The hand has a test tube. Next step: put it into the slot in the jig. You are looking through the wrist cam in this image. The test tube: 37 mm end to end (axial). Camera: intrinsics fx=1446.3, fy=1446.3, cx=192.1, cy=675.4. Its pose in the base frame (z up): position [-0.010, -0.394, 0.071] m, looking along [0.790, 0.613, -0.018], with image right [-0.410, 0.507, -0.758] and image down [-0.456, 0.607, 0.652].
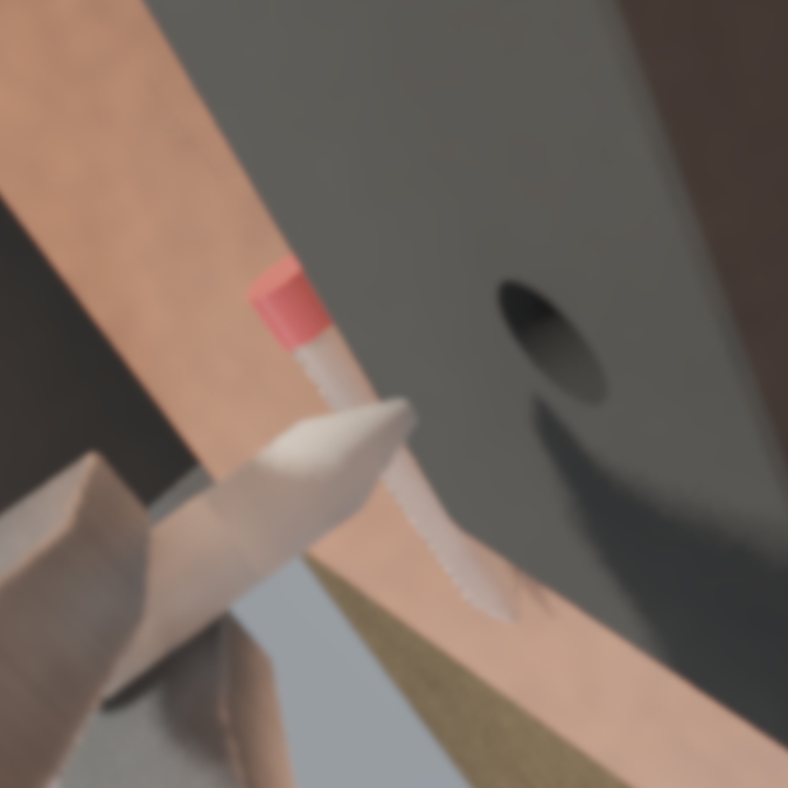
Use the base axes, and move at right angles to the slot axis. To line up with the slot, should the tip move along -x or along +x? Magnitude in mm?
8.1 mm -x

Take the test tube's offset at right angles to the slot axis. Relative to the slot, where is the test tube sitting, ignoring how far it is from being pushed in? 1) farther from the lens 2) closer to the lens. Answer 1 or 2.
1

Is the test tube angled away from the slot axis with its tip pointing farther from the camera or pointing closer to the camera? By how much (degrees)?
1 degree closer

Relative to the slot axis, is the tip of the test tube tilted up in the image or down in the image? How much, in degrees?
4 degrees down

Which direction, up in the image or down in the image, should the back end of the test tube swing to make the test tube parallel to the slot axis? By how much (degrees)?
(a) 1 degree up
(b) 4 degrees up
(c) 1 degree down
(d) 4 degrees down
d

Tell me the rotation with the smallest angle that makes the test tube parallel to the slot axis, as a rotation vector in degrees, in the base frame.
[-3, -3, 0]

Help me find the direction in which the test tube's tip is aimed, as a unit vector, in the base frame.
[-0.05, 0.06, -1.00]

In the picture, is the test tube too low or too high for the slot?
It's too high in the picture.
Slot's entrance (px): (551, 343)
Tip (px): (409, 409)
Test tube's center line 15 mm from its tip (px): (265, 514)
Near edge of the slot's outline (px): (574, 325)
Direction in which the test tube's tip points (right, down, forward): [0.81, -0.59, 0.01]
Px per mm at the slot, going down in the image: 12.7
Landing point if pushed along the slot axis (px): (499, 331)
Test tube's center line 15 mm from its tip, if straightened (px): (273, 525)
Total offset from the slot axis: 8.3 mm
